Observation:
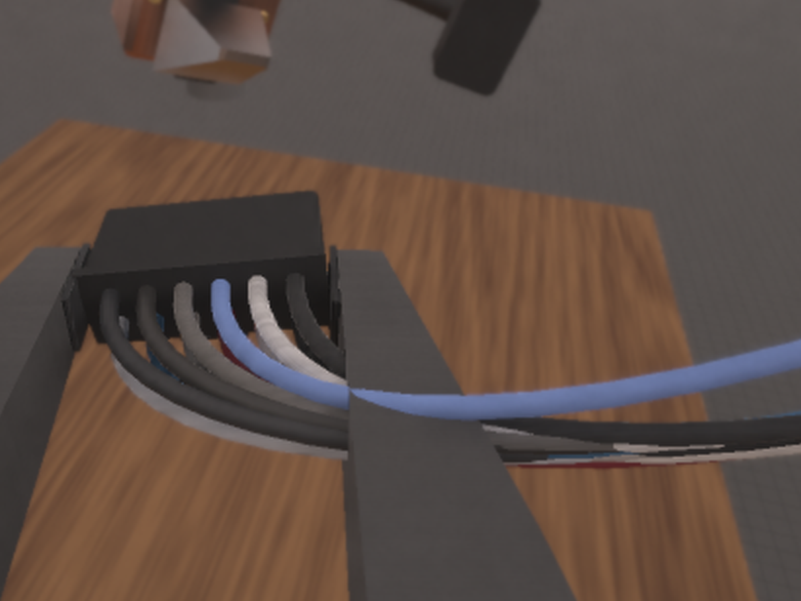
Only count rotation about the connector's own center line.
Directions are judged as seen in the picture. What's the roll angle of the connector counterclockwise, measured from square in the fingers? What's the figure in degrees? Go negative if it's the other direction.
7
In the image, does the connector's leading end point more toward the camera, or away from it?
Away
